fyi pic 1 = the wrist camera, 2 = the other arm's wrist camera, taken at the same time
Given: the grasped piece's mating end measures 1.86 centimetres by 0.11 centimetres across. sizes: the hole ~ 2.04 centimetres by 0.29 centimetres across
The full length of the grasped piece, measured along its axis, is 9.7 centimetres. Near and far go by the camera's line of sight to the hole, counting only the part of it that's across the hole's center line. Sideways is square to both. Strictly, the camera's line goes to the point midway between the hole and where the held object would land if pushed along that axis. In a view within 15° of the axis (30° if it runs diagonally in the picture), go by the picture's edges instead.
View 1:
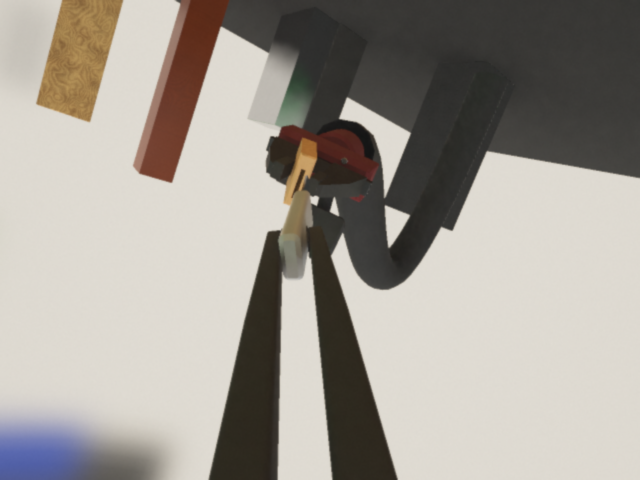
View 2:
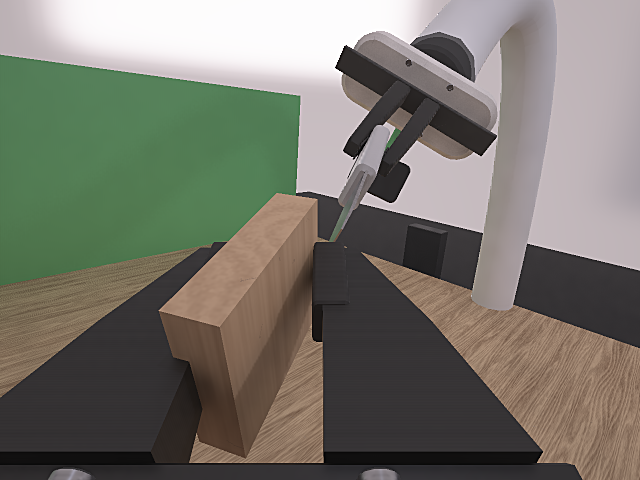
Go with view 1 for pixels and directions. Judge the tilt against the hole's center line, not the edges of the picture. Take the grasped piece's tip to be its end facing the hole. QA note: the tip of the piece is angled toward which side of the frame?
Right

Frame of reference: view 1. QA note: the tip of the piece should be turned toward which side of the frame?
Left

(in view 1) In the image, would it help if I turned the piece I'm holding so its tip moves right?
No

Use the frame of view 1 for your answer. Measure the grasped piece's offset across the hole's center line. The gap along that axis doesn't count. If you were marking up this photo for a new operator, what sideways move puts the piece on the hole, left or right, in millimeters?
Left, 7 mm

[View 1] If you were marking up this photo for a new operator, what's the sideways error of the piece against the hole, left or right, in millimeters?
Right, 7 mm

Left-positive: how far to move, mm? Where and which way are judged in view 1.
7 mm

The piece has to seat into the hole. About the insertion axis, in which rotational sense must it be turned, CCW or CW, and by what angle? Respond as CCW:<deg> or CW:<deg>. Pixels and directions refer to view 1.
CW:25

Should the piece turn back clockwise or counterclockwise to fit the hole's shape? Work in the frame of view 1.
clockwise

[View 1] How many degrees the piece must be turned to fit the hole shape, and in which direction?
25° clockwise

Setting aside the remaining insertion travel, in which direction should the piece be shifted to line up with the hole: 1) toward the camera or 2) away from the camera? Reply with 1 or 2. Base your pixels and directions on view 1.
2

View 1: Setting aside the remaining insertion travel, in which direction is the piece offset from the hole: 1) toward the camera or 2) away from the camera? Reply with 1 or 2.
1
